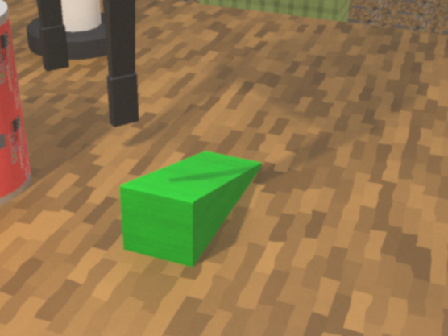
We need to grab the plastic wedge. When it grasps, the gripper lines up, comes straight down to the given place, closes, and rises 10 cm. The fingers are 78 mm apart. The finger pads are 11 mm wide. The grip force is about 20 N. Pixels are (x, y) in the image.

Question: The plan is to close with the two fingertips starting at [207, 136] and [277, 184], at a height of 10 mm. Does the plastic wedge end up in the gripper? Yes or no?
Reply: No
